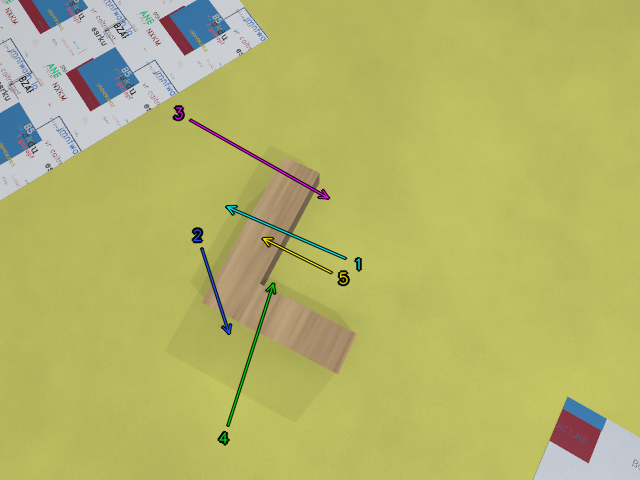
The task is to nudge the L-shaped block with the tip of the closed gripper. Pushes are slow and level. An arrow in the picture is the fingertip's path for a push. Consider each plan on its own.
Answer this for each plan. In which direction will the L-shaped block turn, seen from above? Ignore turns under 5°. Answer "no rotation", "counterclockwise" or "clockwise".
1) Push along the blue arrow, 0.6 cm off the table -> counterclockwise
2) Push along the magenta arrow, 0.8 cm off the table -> clockwise
